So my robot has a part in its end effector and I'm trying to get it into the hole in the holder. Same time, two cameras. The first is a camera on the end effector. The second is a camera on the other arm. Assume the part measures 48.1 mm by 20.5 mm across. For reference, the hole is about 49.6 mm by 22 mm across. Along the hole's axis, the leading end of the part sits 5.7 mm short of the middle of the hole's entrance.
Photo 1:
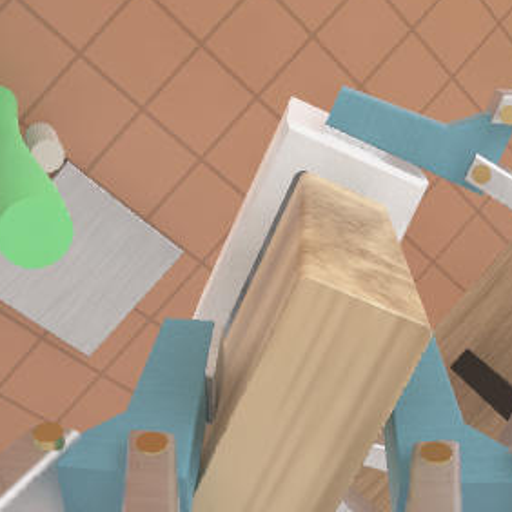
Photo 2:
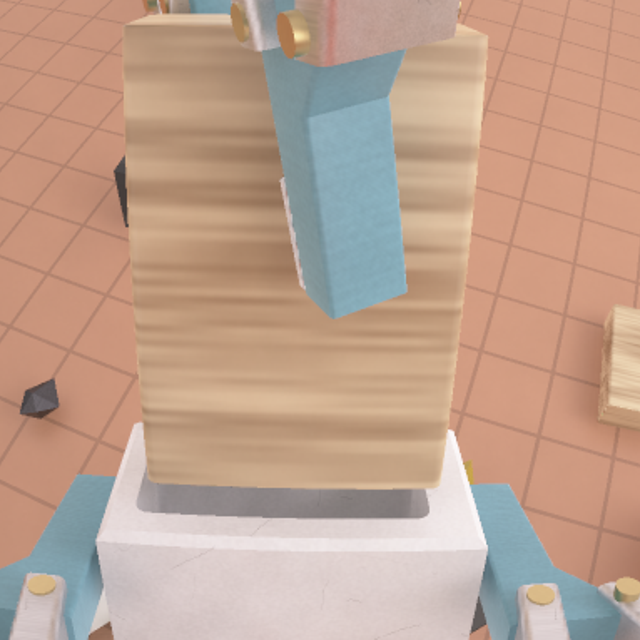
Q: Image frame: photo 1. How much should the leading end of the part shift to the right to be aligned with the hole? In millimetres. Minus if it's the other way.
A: -1
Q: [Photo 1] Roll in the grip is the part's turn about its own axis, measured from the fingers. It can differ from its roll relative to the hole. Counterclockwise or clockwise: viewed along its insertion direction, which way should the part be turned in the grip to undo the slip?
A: It should be turned counterclockwise in the grip.
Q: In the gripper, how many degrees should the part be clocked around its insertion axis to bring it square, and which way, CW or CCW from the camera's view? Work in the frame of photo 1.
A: 22° CCW
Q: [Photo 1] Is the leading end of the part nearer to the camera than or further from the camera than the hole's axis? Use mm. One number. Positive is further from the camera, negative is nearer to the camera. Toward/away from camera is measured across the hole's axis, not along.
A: -2
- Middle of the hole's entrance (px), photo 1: [297, 282]
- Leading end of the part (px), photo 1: [301, 284]
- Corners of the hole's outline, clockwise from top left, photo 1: [298, 166], [387, 206], [297, 389], [212, 353]
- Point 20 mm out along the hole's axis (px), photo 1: [296, 313]
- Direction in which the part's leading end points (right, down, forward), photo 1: [-0.04, -0.10, 0.99]
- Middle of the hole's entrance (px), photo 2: [283, 478]
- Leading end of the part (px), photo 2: [294, 452]
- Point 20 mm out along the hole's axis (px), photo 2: [284, 381]
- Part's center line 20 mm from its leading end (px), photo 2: [296, 351]
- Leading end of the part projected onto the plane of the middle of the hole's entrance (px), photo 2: [294, 479]
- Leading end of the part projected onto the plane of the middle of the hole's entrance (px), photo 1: [301, 276]
